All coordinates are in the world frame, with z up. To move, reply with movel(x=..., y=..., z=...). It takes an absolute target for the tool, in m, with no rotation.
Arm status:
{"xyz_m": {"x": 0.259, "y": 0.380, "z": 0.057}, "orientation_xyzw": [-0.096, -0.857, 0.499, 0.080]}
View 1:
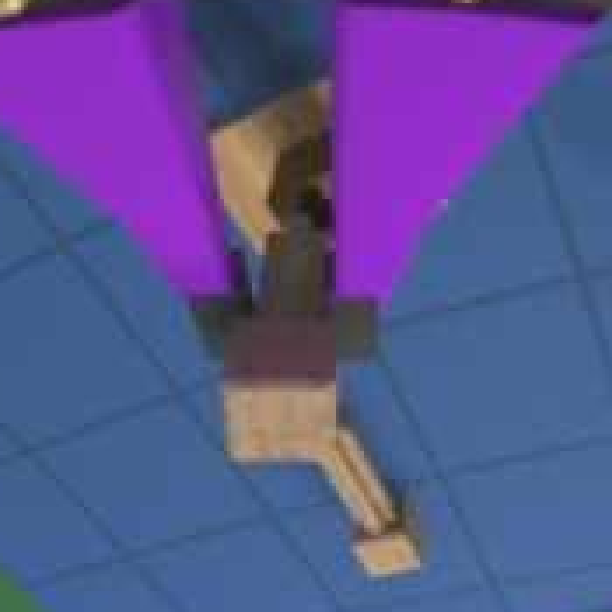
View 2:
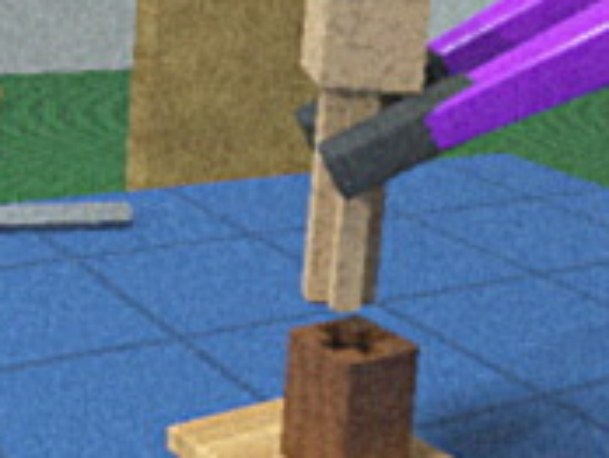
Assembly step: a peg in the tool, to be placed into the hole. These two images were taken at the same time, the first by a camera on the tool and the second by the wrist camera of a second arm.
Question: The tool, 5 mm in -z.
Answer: movel(x=0.259, y=0.380, z=0.052)

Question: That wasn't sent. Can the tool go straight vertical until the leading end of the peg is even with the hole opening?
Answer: movel(x=0.259, y=0.380, z=0.052)
